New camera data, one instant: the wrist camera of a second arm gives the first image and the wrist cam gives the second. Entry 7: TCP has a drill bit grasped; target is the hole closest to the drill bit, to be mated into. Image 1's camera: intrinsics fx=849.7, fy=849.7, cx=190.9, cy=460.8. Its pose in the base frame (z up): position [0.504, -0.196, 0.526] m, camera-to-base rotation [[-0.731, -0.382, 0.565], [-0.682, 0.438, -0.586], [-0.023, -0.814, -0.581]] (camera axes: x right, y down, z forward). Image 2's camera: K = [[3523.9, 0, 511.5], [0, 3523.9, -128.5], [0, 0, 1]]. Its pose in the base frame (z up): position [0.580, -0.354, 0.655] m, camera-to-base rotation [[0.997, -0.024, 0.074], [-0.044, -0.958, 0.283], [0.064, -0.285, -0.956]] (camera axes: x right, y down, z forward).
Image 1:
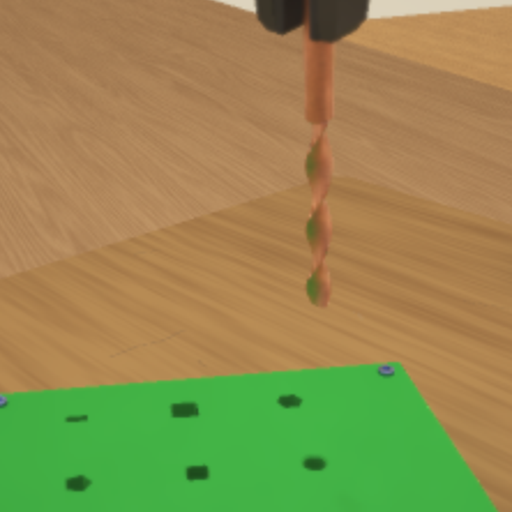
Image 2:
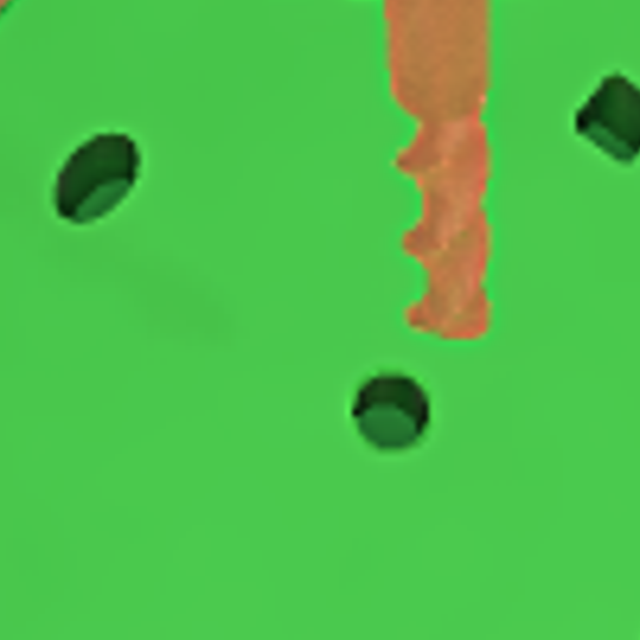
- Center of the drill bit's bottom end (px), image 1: (318, 302)
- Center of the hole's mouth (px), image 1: (314, 462)
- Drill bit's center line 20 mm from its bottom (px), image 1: (318, 206)
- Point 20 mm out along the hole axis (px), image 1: (320, 381)
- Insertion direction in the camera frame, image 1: [0.02, 0.81, 0.58]
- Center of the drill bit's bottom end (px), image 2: (447, 320)
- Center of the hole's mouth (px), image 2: (391, 409)
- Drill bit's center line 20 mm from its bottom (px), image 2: (443, 195)
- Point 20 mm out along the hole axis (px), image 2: (401, 364)
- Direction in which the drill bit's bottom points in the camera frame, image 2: [-0.01, 0.44, 0.90]
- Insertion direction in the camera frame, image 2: [-0.06, 0.29, 0.96]
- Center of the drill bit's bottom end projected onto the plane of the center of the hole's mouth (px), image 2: (421, 409)
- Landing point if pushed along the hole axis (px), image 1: (307, 458)

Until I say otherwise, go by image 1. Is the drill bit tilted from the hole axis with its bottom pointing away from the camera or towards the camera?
Away

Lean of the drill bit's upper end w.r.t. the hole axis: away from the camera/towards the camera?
Towards

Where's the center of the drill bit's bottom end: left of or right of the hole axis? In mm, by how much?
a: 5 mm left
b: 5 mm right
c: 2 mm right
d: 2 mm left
d

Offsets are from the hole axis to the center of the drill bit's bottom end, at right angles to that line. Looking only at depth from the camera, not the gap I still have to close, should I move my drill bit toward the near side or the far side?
Toward the near side.

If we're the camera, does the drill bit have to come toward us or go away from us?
toward us

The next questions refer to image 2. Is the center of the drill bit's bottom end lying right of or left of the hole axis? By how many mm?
2 mm right

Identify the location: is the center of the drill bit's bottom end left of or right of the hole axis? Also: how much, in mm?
2 mm right
